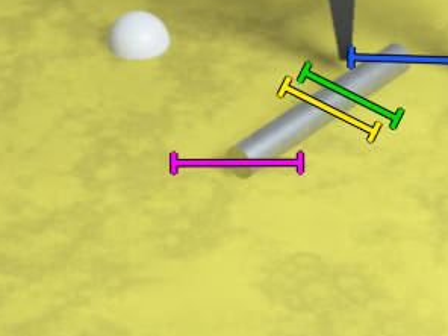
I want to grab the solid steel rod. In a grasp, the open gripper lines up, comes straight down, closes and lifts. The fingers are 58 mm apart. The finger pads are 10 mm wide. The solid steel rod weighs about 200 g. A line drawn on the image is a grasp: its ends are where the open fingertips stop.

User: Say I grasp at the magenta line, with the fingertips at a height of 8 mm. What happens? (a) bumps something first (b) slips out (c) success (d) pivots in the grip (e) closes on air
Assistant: b
